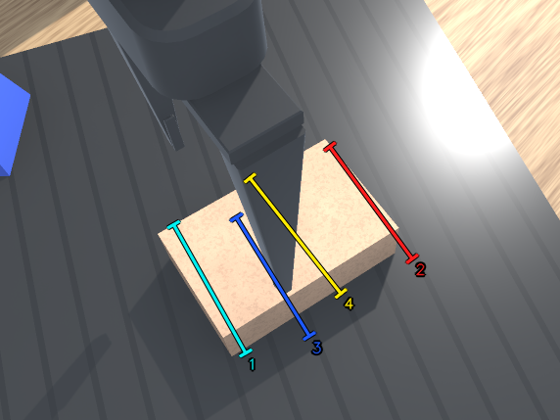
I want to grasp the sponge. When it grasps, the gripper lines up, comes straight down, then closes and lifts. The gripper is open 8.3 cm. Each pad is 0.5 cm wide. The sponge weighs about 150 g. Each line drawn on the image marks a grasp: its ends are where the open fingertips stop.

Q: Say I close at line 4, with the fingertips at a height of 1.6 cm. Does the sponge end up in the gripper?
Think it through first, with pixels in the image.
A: Open fingertips: (249, 178) and (340, 293)
Way in: clear.
The fingers overlap it by 1.2 cm from their tips.
Width at the pads: 6.5 cm
Once gripped, the pads press on it head-on.
Weight: about 150 g
Center of mass: (280, 243), 0.9 cm horizontally from the middle of where it's gripped
The pads can hold that.
Answer: Yes
